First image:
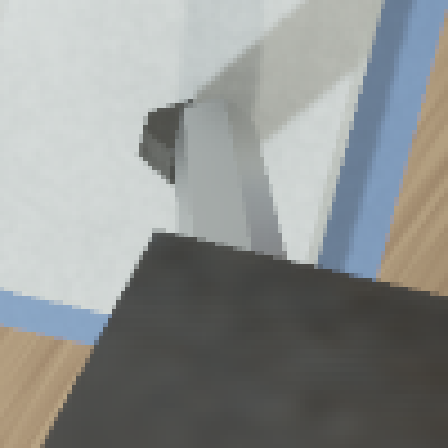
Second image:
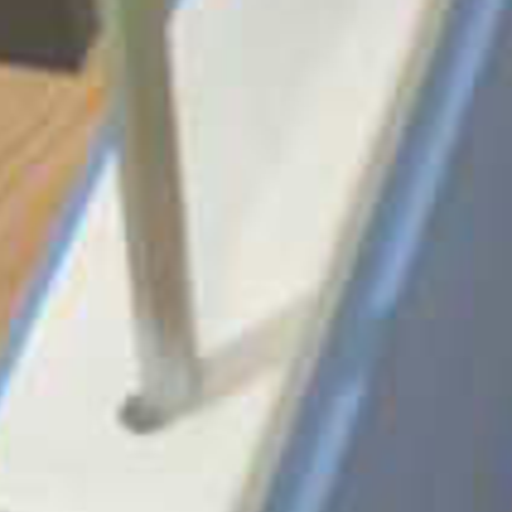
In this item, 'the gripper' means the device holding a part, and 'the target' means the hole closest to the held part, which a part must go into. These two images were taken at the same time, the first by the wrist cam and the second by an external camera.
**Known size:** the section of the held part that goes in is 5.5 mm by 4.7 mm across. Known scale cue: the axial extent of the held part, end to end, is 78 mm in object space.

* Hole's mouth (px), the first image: (181, 142)
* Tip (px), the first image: (214, 135)
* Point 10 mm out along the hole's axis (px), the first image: (180, 194)
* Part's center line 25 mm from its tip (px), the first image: (228, 236)
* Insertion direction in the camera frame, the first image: [0.01, -0.13, 0.99]
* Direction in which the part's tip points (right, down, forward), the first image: [-0.01, -0.03, 1.00]
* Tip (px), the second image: (171, 393)
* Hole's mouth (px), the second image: (148, 411)
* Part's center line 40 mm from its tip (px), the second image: (136, 37)
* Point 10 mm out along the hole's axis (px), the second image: (136, 336)
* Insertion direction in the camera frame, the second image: [0.00, 0.71, 0.70]
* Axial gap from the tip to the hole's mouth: 1.4 mm
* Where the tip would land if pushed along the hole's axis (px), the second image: (172, 403)
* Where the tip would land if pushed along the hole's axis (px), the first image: (214, 128)

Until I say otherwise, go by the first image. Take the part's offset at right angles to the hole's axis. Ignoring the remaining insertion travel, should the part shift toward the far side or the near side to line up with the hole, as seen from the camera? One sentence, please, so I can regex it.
It should shift toward the far side.

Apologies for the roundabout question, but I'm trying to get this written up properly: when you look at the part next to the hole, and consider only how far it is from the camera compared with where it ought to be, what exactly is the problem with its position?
It's too close to the camera

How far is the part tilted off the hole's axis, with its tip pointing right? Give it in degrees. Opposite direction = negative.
-1.2

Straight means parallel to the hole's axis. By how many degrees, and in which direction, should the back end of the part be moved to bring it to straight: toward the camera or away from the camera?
5.8°, away from the camera
